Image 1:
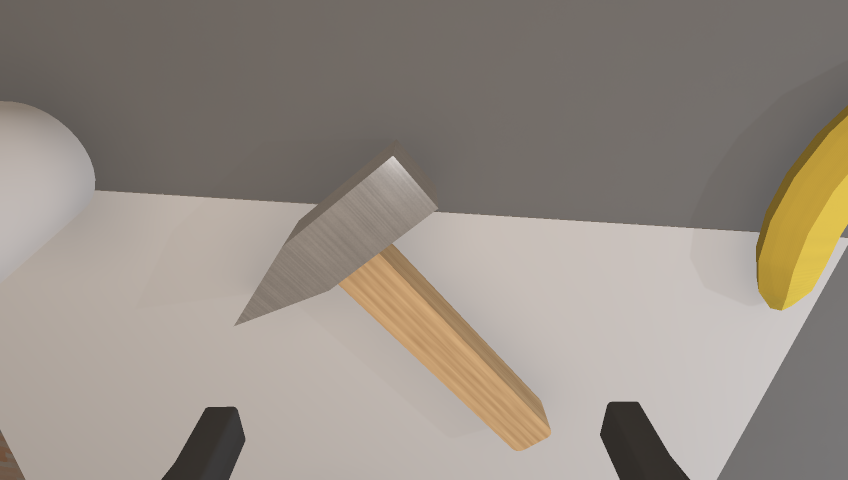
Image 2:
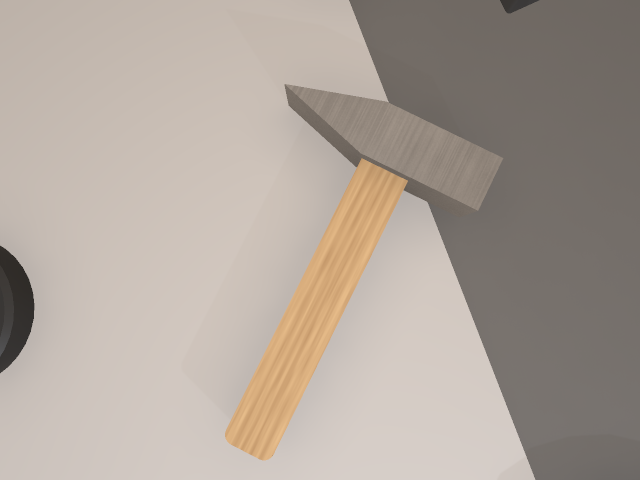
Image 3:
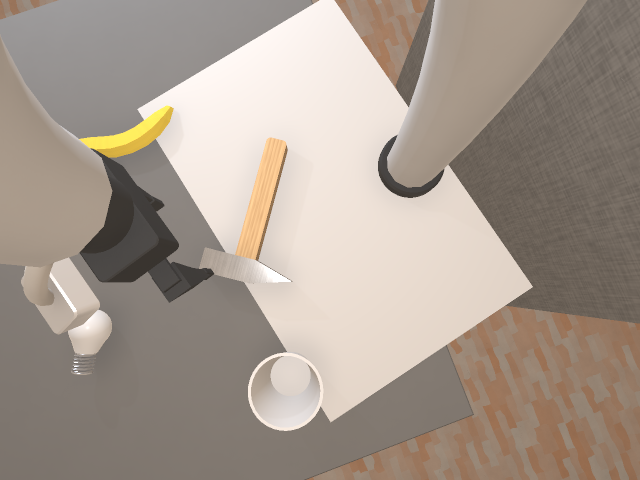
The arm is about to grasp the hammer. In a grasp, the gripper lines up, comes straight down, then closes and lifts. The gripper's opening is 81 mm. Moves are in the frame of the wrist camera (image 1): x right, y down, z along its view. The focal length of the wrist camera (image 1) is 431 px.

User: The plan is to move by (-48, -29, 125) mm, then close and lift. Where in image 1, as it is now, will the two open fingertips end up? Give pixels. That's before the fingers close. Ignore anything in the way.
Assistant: (251, 263) and (409, 262)

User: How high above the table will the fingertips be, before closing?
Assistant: 17 mm

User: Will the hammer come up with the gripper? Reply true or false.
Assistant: false
